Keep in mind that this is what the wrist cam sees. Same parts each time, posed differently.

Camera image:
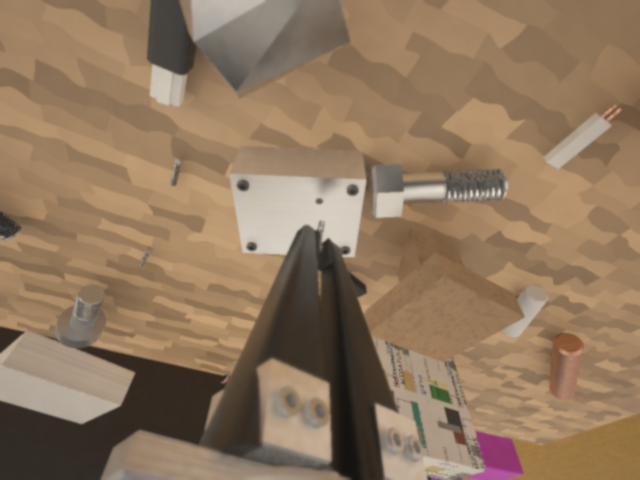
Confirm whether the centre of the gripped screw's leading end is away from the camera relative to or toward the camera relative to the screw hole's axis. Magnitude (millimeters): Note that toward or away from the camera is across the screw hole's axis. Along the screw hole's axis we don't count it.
away, 3 mm
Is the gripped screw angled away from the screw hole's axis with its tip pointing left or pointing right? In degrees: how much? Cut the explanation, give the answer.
right, 6 deg
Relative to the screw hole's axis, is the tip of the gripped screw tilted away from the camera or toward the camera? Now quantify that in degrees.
away, 2 deg
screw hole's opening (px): [319, 201]
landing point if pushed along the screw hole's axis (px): [322, 207]
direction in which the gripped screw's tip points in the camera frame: [0.12, -0.65, 0.75]

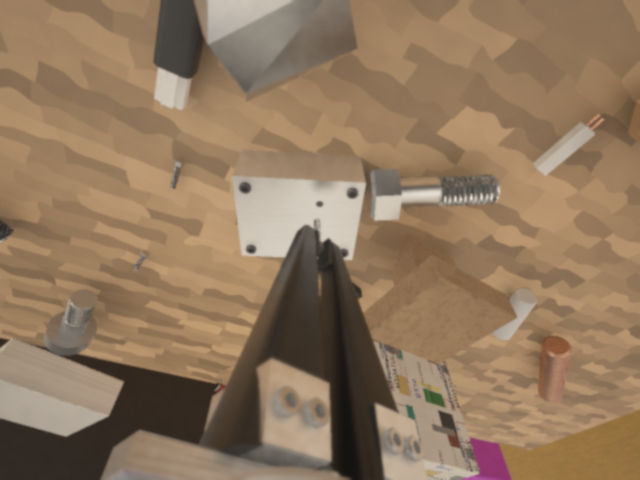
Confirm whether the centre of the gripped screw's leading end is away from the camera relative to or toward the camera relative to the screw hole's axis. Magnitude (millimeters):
0 mm
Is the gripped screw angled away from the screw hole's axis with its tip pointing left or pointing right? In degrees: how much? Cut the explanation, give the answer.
left, 1 deg
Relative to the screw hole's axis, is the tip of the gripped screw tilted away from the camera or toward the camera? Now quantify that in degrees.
toward, 2 deg
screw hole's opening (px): [319, 204]
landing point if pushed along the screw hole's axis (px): [316, 203]
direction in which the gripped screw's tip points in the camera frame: [-0.03, -0.69, 0.73]

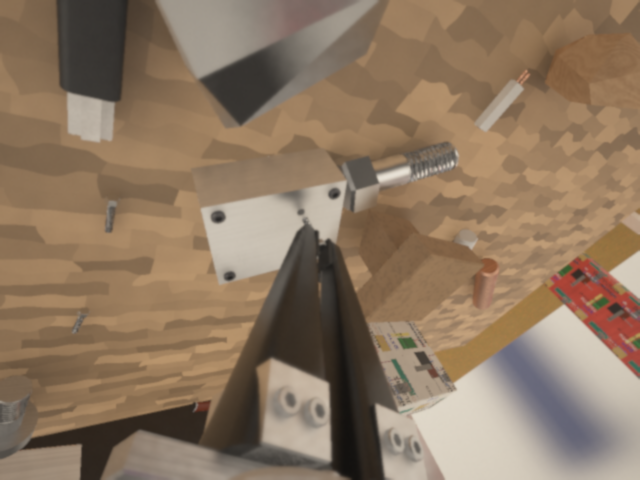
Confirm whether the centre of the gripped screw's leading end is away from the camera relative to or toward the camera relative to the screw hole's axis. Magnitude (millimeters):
away, 4 mm
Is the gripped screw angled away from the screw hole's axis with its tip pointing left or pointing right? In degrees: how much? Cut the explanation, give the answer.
left, 2 deg
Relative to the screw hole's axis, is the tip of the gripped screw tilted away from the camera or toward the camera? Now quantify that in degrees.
away, 2 deg
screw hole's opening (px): [301, 212]
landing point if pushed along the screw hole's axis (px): [303, 217]
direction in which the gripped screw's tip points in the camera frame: [-0.39, -0.67, 0.63]

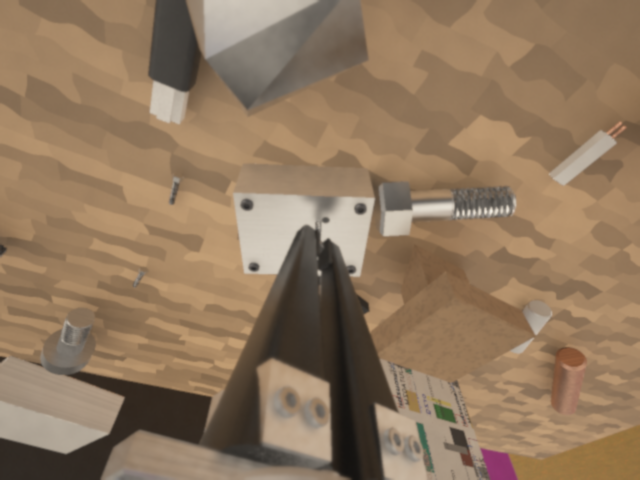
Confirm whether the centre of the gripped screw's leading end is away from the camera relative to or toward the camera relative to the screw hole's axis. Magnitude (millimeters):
0 mm
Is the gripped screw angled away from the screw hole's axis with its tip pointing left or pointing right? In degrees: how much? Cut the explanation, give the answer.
right, 1 deg
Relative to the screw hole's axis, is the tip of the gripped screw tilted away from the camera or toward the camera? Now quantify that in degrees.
away, 2 deg
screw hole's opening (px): [325, 220]
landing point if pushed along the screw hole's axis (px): [318, 220]
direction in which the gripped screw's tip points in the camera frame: [0.00, -0.63, 0.77]

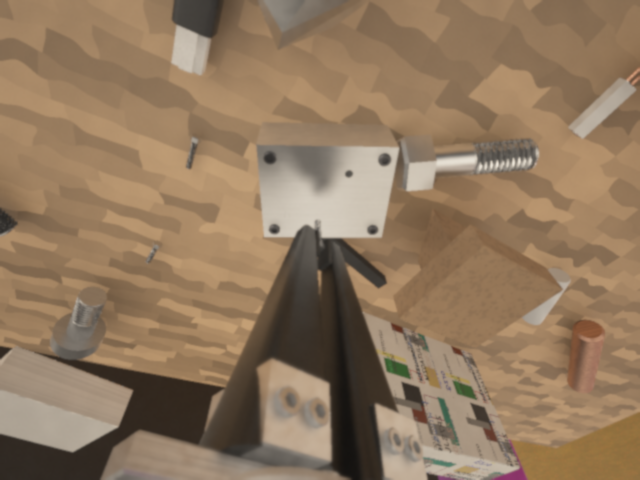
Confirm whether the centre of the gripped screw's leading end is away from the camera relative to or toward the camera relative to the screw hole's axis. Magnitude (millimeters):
away, 15 mm
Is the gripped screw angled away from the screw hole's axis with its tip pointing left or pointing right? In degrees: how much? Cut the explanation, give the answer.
right, 2 deg
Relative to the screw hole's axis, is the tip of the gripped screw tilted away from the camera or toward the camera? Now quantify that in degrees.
toward, 1 deg
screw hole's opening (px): [349, 173]
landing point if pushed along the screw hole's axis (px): [316, 206]
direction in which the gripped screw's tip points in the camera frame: [-0.01, -0.66, 0.75]

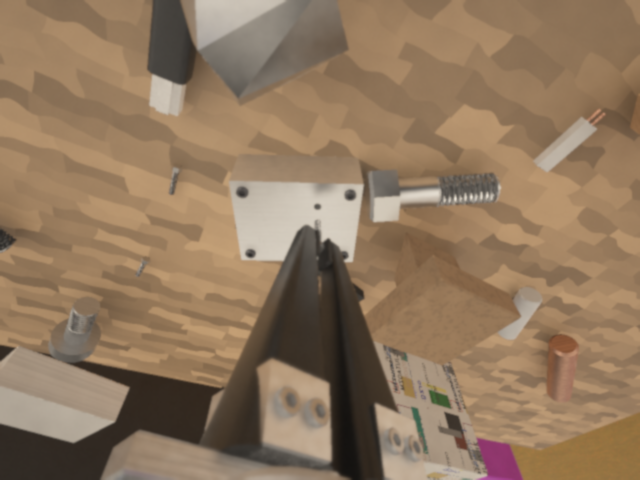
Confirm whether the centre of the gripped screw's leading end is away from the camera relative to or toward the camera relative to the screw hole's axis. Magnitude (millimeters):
0 mm
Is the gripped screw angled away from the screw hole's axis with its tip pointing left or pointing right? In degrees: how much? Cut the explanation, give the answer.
0 deg
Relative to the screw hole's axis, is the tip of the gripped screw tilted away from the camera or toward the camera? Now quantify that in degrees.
0 deg
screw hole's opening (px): [317, 206]
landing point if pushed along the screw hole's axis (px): [317, 206]
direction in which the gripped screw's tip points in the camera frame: [-0.01, -0.66, 0.75]

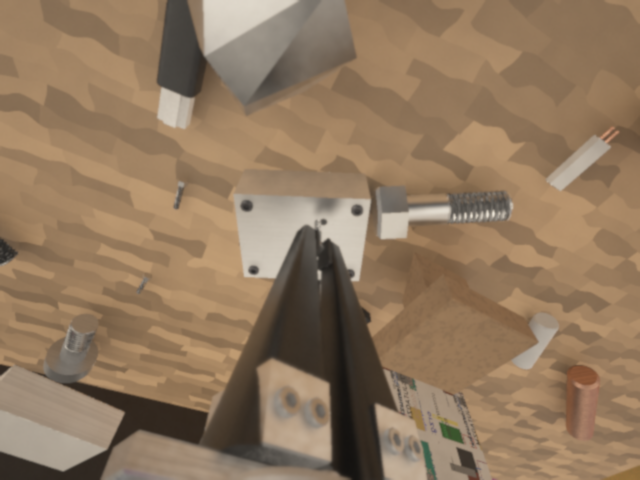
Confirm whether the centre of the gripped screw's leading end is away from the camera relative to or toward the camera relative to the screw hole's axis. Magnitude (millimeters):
toward, 3 mm
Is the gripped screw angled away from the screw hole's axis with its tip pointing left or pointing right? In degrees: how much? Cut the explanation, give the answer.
left, 2 deg
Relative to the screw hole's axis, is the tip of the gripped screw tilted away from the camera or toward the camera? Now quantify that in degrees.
toward, 4 deg
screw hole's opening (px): [323, 222]
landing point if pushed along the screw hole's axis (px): [317, 217]
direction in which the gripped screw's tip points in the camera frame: [-0.01, -0.66, 0.75]

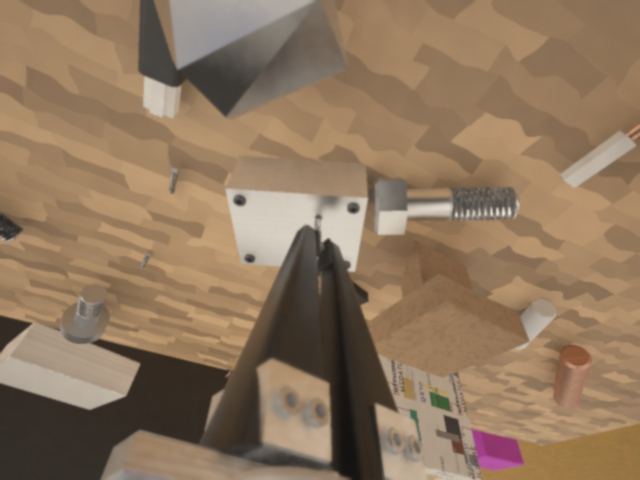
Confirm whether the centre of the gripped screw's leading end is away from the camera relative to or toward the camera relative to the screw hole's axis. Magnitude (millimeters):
away, 1 mm
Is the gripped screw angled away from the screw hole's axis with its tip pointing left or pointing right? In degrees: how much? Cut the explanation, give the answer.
left, 4 deg
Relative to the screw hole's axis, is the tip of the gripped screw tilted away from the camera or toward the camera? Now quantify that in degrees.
away, 5 deg
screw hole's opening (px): [318, 217]
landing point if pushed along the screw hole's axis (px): [318, 219]
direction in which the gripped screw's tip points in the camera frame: [-0.01, -0.66, 0.75]
